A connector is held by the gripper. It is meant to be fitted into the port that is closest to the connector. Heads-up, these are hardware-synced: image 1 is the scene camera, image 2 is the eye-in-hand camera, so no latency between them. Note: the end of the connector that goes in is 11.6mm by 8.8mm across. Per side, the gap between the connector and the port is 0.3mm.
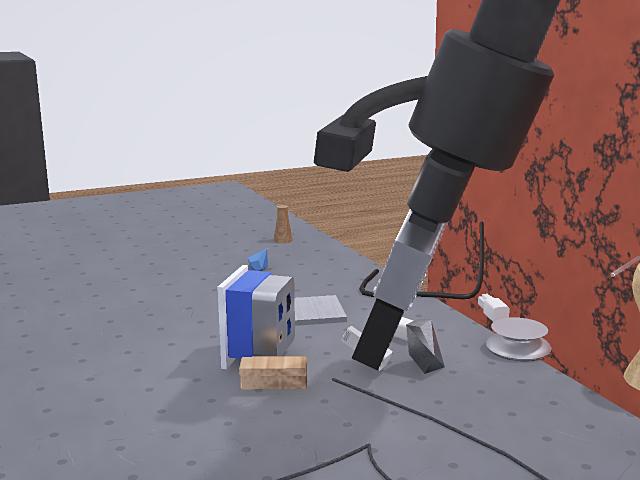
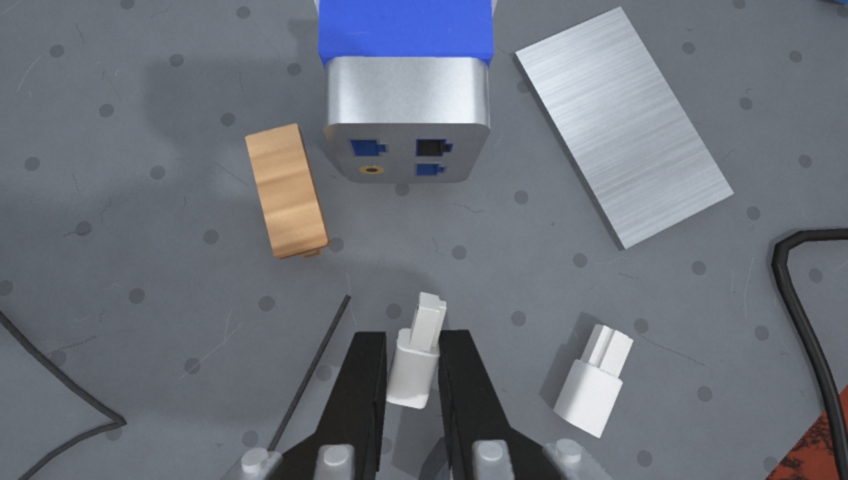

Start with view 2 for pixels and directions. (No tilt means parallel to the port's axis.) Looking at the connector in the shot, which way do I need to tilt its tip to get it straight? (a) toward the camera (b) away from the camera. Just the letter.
b
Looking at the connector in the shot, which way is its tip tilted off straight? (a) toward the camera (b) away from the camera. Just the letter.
a
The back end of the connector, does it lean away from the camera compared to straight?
Yes
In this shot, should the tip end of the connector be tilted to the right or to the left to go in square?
It should be tilted to the left.
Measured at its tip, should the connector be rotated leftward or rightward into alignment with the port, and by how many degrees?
Leftward, 14.3°
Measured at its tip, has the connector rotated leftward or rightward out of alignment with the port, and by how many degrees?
Rightward, 14.3°
